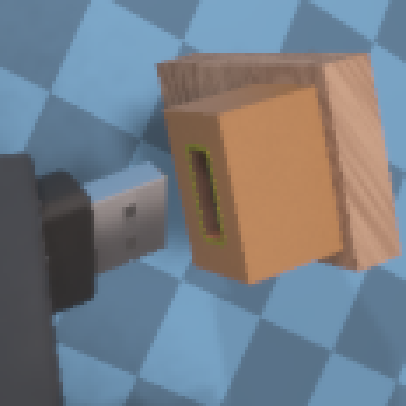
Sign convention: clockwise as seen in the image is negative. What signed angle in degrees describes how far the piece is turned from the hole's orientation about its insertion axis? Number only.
-26
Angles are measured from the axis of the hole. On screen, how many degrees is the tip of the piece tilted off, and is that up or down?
3°, up
